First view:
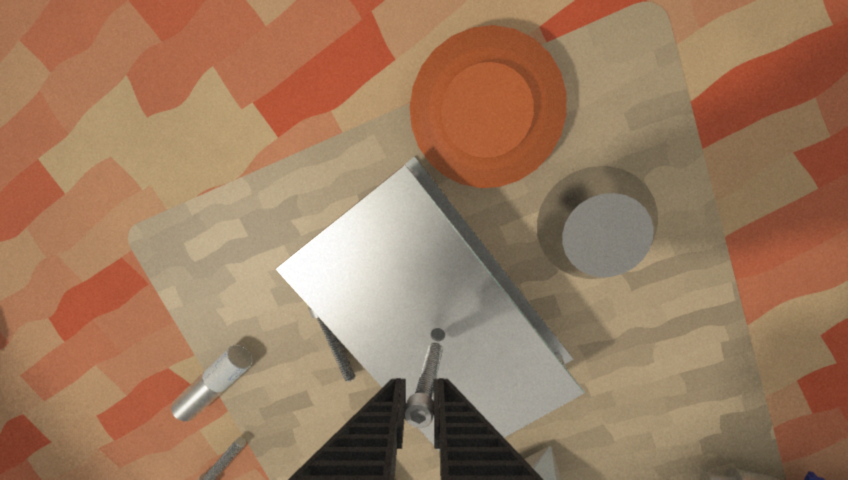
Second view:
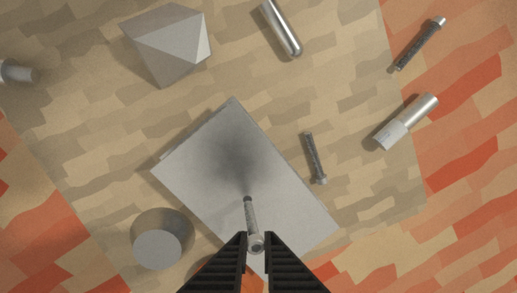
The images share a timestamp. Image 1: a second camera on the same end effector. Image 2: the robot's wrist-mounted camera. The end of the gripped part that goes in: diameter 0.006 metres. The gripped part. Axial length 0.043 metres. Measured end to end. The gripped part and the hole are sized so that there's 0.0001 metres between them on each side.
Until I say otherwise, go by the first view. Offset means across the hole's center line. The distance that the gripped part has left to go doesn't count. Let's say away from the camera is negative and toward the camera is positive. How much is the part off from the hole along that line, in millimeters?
-1 mm
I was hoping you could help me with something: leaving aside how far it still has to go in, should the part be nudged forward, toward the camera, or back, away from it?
forward
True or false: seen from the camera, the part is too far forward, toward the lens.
False
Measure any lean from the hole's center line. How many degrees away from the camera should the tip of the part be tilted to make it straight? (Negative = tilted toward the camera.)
-1.8°
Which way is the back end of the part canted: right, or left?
It's canted left.
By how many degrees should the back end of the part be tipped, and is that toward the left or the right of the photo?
1.9°, toward the right.
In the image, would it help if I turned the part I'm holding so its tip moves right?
No
